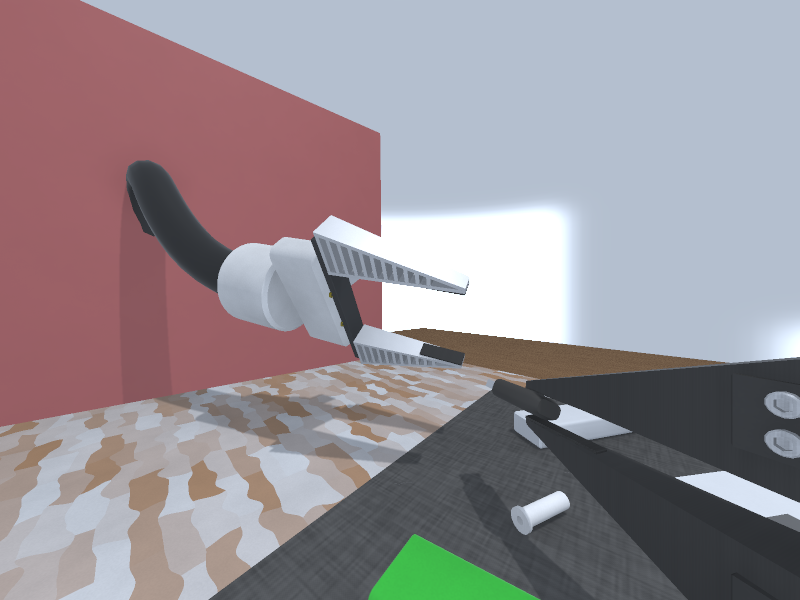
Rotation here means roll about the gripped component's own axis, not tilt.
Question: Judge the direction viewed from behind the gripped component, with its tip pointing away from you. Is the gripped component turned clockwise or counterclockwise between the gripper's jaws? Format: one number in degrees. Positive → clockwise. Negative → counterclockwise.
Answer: 26
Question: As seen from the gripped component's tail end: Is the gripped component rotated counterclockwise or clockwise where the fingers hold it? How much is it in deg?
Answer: 26° clockwise
